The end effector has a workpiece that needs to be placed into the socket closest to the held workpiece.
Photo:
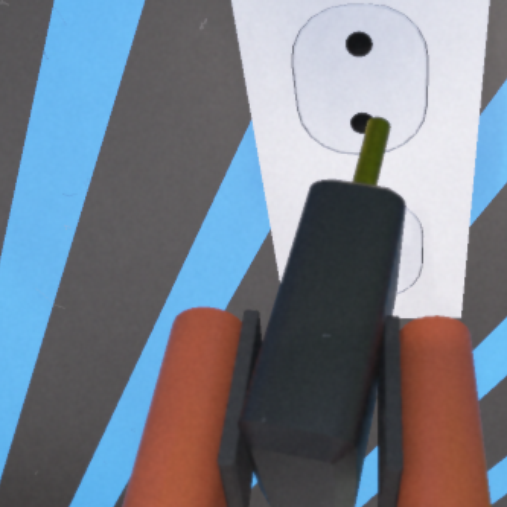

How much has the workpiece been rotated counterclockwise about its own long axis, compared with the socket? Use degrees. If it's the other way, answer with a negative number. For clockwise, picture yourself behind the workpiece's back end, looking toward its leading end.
-4
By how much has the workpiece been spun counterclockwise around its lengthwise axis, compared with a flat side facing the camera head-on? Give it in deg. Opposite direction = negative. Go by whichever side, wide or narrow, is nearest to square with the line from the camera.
7
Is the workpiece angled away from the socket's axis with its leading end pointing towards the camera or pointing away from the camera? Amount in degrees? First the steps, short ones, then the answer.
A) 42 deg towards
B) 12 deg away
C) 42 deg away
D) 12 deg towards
Leading end at (377, 159)
50 mm back along its center line: (320, 396)
If it were straight, that would be at (377, 366)
The difference has a component of 40.9 px away from the camera
At about 4.05 px/mm, that's 40.9 / 4.05 = 10.1 mm
Its back end leans asin(10.1 / 50) = 12° that way, so its leading end points towards the camera
=> D
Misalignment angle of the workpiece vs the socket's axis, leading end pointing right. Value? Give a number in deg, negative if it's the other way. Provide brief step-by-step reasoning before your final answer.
Leading end at (377, 159)
50 mm back along its center line: (320, 396)
If it were straight, that would be at (377, 366)
The difference has a component of 57.8 px left
At about 6.75 px/mm, that's 57.8 / 6.75 = 8.6 mm
Its back end leans asin(8.6 / 50) = 10° that way, so its leading end points right
=> 10
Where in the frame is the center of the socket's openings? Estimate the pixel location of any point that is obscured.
(360, 85)
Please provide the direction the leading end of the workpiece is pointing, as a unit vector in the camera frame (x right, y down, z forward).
[0.19, -0.82, 0.54]
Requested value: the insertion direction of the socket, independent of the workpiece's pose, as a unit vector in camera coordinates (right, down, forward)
[0.02, -0.70, 0.71]
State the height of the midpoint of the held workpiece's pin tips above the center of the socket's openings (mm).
25.2 mm
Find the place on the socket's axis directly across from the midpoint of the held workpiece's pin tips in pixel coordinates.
(358, 153)
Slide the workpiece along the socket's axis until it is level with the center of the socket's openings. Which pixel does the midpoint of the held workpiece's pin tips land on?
(377, 91)
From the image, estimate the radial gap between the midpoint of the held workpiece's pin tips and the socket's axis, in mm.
3.9 mm
